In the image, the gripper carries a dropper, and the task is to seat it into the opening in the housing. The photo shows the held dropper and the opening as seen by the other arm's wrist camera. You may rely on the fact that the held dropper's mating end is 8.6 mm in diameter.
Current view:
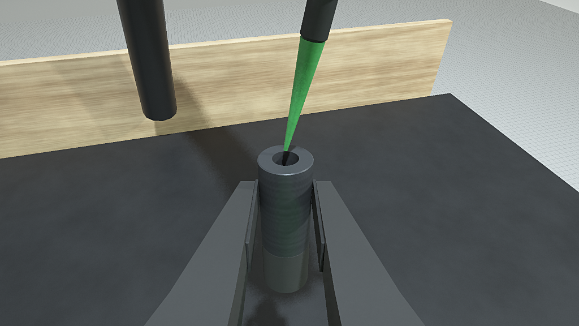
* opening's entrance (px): (285, 158)
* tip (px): (285, 149)
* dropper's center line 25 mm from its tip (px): (299, 93)
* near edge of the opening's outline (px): (285, 165)
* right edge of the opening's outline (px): (299, 158)
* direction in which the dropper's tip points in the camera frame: [-0.21, 0.80, 0.57]
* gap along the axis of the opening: 3 mm
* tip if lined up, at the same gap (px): (285, 152)
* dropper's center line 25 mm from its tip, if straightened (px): (285, 91)
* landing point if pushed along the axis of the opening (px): (285, 155)

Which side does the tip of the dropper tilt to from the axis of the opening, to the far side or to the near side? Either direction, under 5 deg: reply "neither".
neither

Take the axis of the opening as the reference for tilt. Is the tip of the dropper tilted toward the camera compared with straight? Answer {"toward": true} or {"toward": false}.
{"toward": false}

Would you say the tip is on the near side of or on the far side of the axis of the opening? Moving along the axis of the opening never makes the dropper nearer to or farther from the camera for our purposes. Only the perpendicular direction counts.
far side

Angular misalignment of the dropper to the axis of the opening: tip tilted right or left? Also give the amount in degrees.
12 deg left
